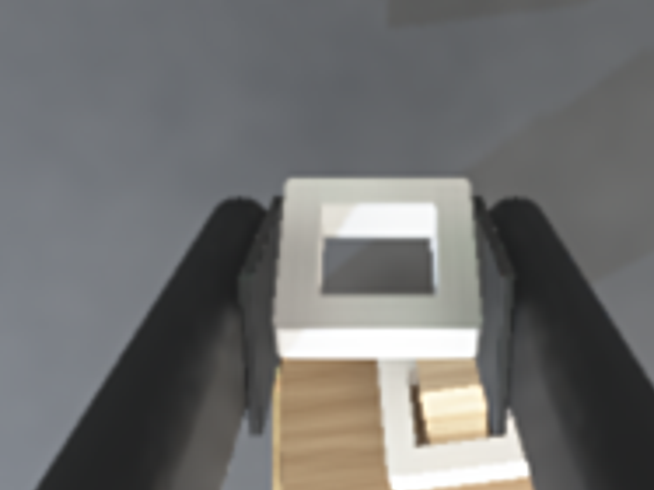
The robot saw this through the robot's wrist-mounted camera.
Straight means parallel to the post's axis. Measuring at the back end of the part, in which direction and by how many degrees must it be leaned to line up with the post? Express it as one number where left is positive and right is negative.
+8°

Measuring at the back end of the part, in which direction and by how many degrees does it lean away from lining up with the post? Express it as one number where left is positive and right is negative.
-8°

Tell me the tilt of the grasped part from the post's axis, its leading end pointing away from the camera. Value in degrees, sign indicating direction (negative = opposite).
-3

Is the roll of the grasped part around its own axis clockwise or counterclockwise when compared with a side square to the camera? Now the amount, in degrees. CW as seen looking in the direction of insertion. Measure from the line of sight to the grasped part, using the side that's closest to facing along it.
0 degrees
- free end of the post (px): x=448, y=361
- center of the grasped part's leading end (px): x=377, y=279
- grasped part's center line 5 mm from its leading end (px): x=377, y=260
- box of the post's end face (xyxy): [413, 330, 484, 393]
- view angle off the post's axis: 28 degrees
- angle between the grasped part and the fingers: 58 degrees
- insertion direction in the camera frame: [0.13, 0.56, 0.82]
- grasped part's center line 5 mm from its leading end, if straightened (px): x=373, y=261
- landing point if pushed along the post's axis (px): x=399, y=373
